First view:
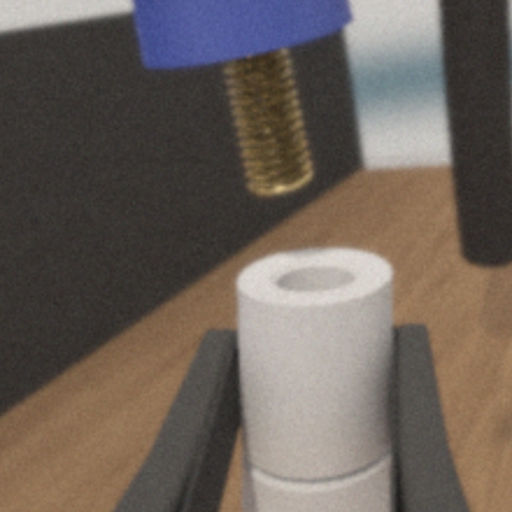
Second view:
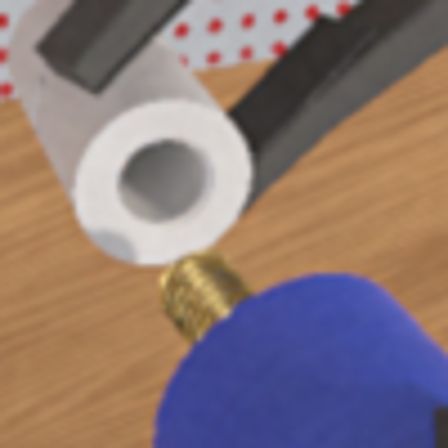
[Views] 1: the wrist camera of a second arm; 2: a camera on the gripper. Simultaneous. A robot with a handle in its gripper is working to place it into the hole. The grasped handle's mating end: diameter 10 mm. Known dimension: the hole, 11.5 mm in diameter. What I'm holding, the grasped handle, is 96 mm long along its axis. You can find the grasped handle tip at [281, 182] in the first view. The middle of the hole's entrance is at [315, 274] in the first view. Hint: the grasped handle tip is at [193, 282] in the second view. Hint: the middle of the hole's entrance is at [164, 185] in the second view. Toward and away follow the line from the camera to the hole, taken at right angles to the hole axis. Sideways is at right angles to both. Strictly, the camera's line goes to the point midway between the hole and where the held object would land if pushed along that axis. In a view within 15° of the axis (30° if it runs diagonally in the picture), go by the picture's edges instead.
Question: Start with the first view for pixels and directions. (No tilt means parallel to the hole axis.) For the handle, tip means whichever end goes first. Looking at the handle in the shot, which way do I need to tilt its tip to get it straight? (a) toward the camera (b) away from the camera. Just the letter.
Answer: a
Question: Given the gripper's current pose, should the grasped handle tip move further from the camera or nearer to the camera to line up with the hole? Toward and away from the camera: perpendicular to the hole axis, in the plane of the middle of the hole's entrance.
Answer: nearer
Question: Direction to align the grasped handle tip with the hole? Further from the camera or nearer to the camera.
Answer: nearer
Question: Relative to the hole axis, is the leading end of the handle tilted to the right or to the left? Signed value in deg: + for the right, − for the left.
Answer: 10
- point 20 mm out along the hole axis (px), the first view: [312, 138]
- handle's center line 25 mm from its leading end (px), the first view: [247, 21]
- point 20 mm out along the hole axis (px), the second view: [214, 263]
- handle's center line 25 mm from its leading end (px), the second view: [298, 410]
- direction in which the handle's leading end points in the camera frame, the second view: [-0.49, -0.53, 0.69]
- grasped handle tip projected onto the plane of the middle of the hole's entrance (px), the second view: [163, 232]
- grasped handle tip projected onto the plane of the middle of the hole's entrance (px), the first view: [283, 265]
